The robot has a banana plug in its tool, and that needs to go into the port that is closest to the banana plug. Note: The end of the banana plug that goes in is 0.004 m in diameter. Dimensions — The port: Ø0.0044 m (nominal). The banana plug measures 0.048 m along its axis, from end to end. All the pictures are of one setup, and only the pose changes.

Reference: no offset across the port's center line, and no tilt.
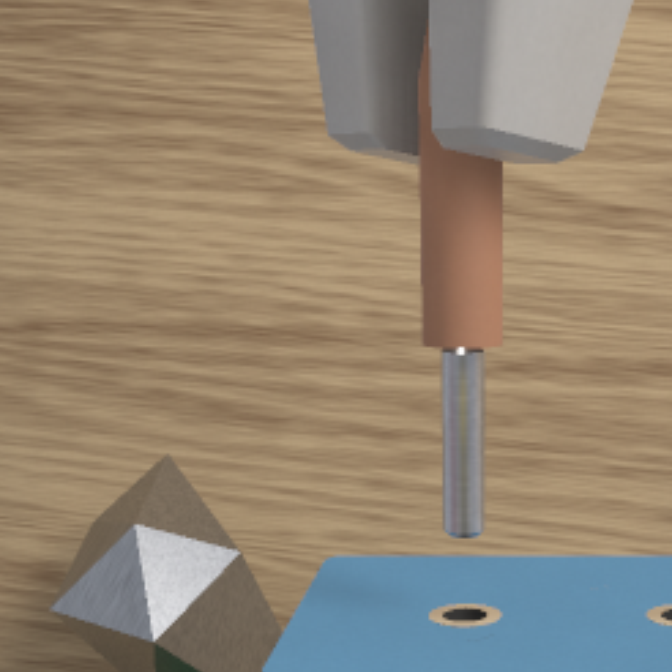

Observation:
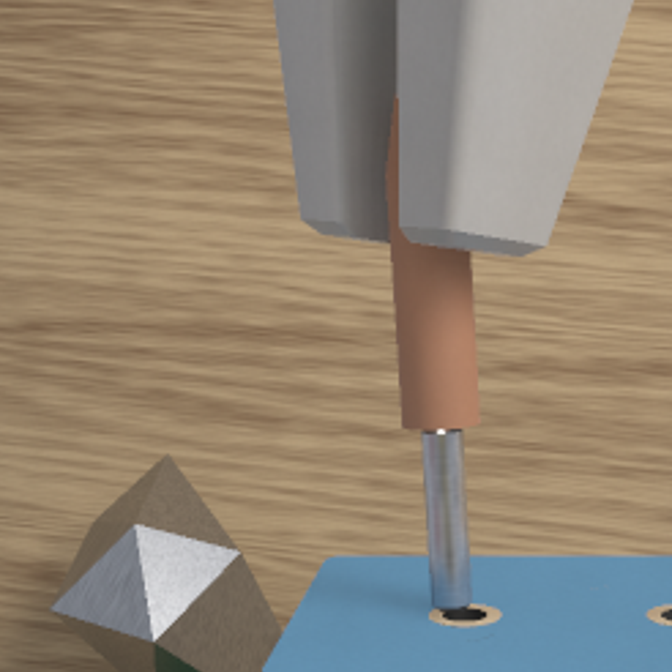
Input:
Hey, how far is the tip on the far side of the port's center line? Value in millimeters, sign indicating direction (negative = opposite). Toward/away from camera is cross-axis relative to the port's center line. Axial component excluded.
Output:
1.5

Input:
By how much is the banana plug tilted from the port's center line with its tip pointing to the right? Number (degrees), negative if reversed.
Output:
3

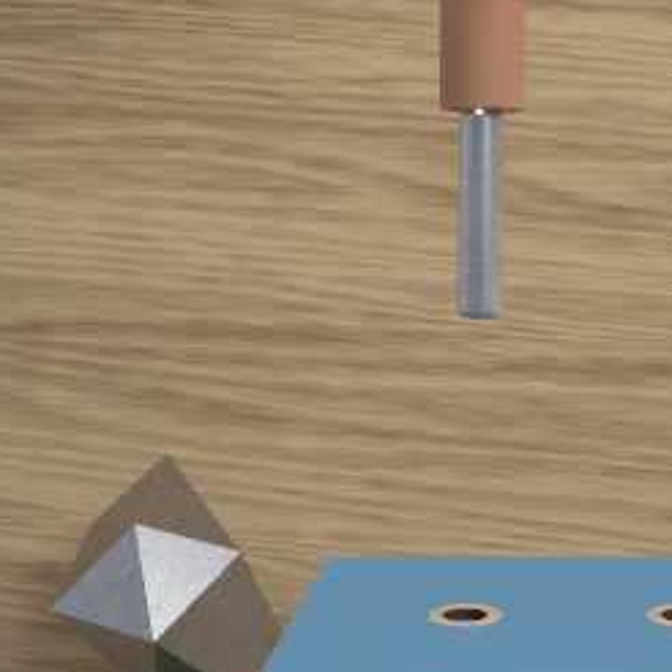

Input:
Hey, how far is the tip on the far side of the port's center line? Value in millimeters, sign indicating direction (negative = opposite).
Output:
-2.1

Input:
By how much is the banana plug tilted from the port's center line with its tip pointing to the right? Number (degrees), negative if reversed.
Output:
-1

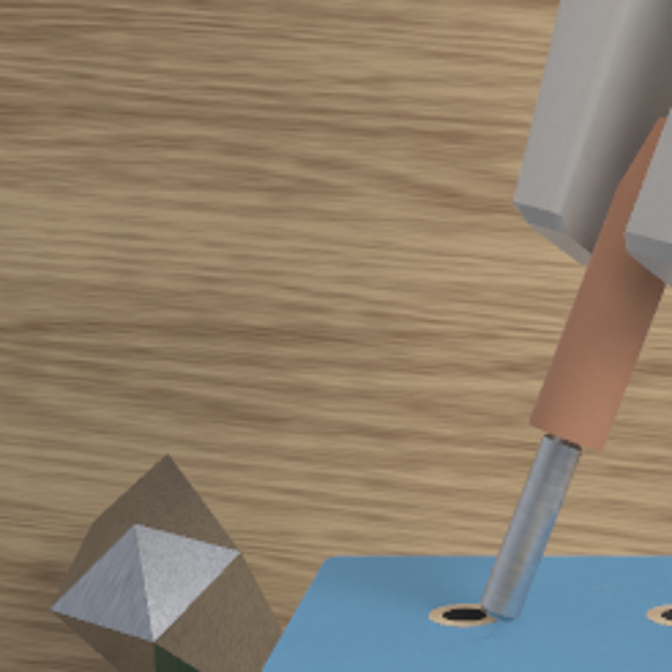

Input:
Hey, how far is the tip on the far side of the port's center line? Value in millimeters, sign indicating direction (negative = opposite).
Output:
-2.3

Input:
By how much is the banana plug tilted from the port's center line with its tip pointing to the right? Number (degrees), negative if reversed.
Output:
-21

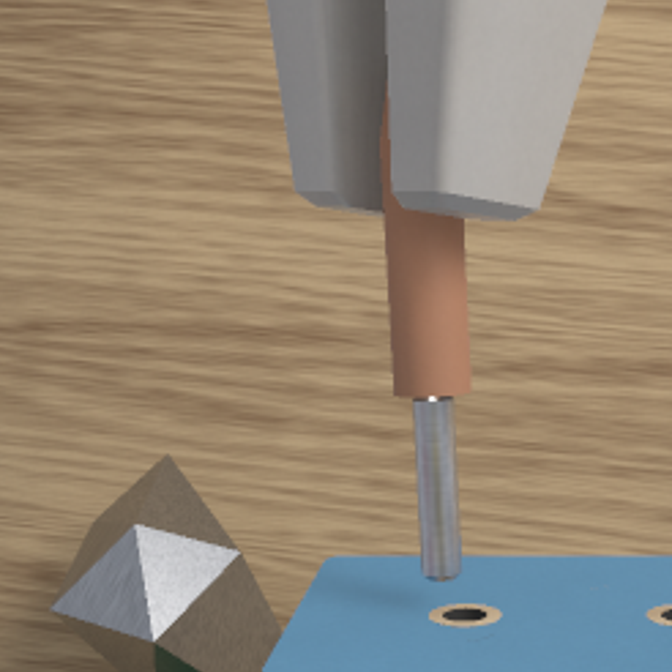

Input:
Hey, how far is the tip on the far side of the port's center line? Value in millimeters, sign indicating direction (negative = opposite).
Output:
2.4

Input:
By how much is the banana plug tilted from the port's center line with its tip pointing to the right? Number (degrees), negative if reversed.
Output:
2

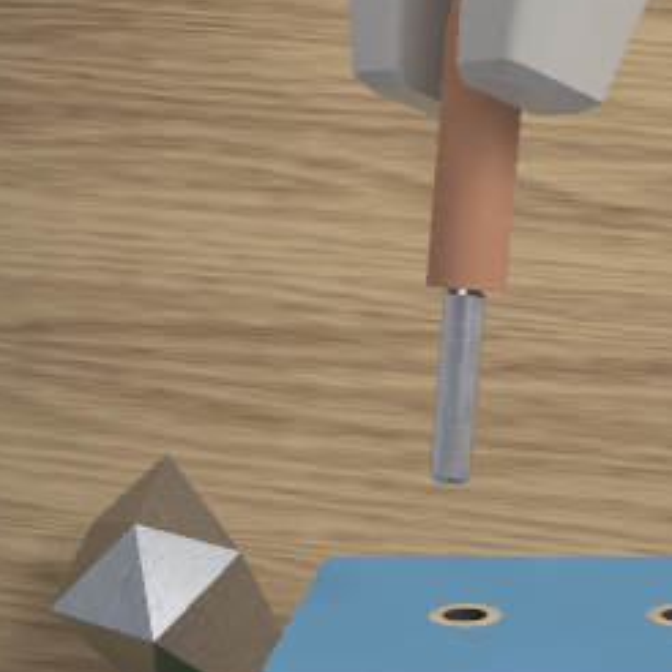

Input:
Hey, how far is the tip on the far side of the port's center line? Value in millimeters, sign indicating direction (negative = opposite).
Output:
0.6

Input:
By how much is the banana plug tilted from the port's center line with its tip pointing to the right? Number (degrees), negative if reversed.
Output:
-5

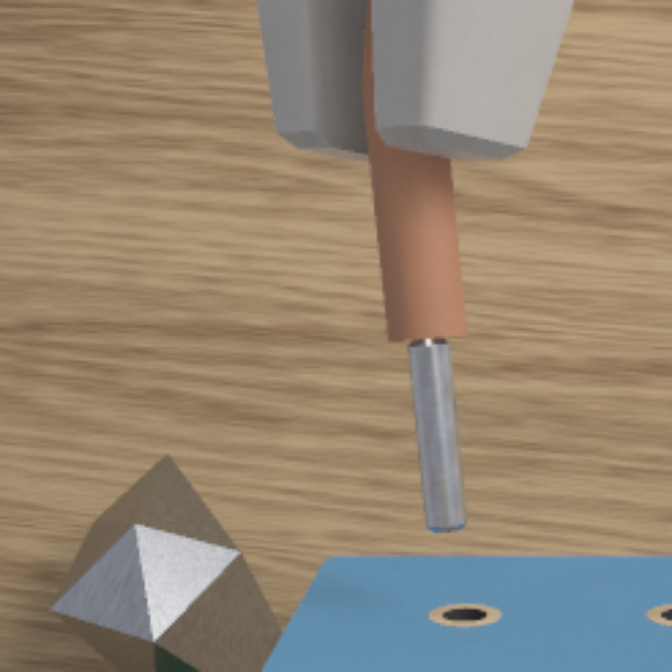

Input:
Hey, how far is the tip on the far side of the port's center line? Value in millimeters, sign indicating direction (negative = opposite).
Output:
-0.5

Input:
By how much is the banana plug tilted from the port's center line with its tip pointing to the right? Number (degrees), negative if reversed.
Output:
5

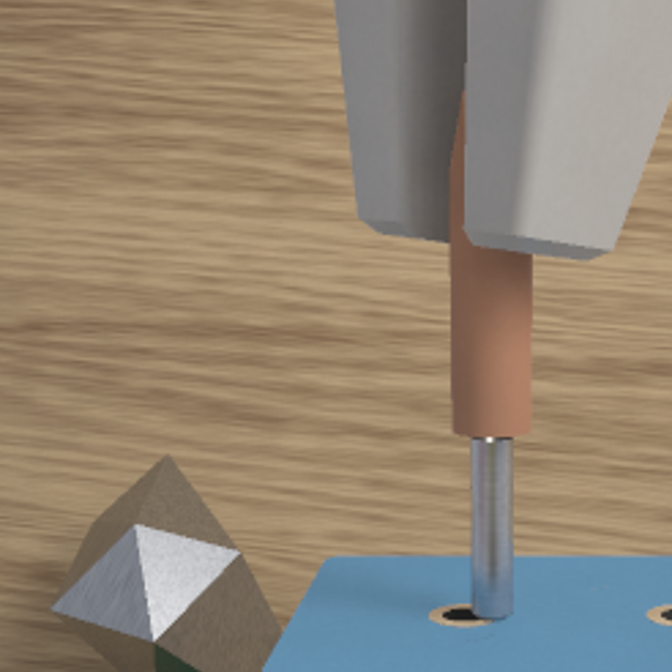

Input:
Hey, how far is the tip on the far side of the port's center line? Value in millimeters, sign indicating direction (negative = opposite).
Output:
-1.1

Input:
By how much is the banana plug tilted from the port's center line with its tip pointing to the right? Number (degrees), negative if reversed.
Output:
0
